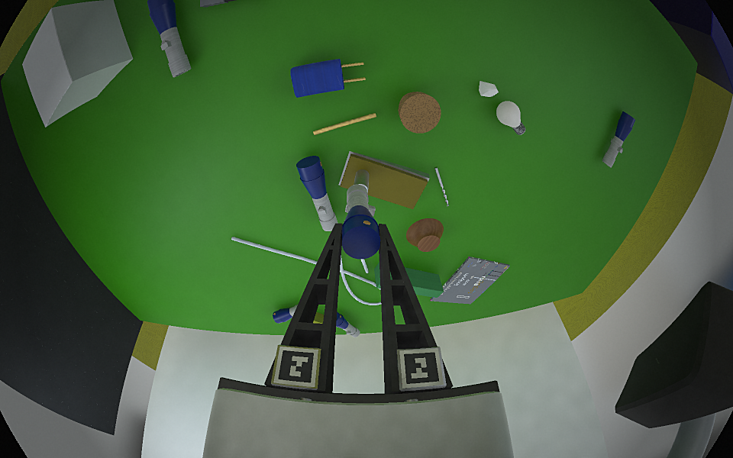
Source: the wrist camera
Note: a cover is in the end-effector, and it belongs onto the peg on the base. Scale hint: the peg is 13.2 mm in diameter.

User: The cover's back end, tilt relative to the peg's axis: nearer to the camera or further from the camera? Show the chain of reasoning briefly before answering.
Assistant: Leading end at [357, 194]
50 mm back along its center line: [359, 220]
If it were straight, that would be at [351, 232]
The difference has a component of 11.9 px nearer to the camera
At about 1.12 px/mm, that's 11.9 / 1.12 = 10.6 mm
Its back end leans asin(10.6 / 50) = 12° that way, so its leading end points further from the camera
Answer: nearer
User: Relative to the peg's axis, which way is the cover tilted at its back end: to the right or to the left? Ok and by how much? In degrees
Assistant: 5° right
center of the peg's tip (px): [360, 191]
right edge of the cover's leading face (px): [367, 195]
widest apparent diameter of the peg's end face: 13 px
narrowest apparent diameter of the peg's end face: 11 px
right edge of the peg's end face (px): [366, 191]
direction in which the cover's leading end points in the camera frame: [-0.06, -0.48, 0.88]
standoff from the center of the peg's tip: 2.8 mm
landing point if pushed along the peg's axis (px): [357, 192]
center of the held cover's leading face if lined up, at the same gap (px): [360, 192]
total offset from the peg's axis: 3.1 mm
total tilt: 13°
